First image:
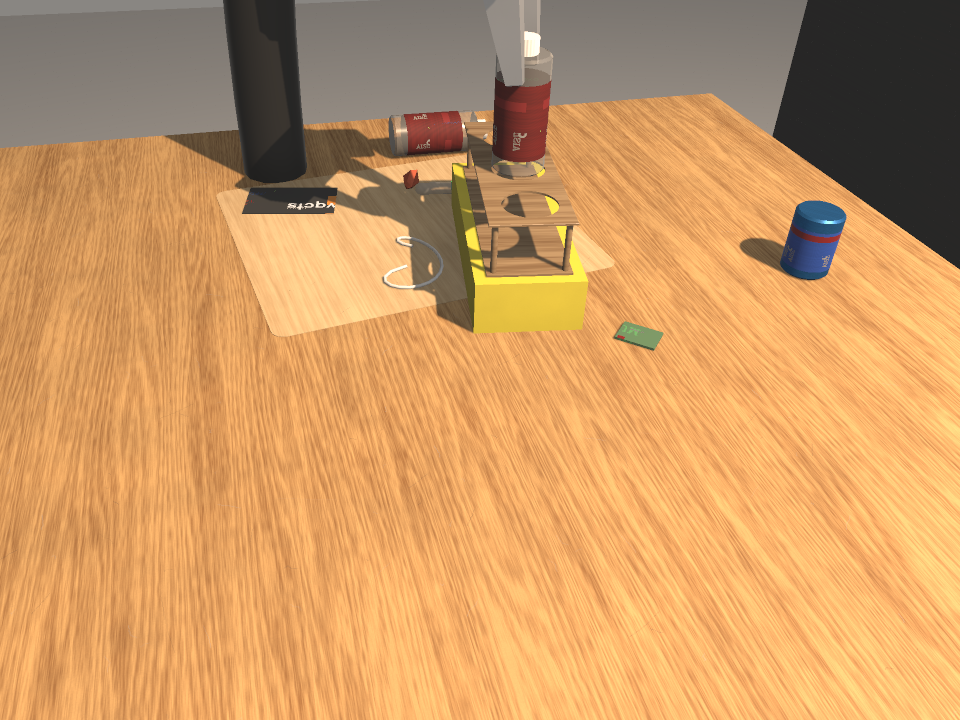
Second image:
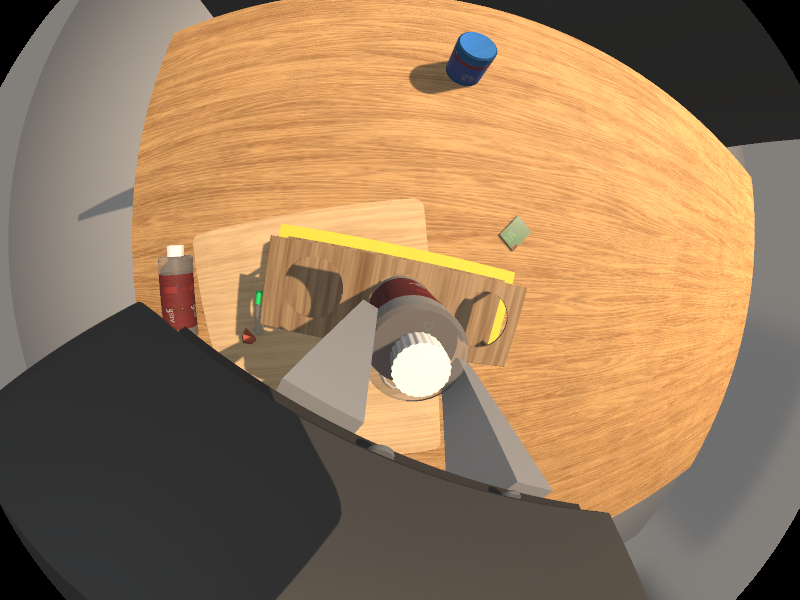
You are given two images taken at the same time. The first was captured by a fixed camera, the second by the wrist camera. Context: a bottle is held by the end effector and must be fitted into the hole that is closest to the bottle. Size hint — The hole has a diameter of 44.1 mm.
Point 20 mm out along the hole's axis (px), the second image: [402, 311]
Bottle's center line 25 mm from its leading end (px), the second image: [402, 314]
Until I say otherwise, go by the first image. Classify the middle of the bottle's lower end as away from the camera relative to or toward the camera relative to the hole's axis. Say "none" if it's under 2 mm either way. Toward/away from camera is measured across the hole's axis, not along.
none
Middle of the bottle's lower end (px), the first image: [517, 167]
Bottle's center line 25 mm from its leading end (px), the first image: [519, 137]
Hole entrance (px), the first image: [518, 168]
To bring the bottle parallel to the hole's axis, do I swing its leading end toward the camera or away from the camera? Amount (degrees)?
0.0°
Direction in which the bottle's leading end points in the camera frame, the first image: [-0.03, 0.79, 0.61]
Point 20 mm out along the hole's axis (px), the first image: [519, 145]
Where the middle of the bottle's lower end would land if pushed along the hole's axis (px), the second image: [399, 305]
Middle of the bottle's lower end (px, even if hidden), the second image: [399, 305]
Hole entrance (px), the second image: [399, 304]
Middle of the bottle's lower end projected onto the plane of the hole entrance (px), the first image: [517, 168]
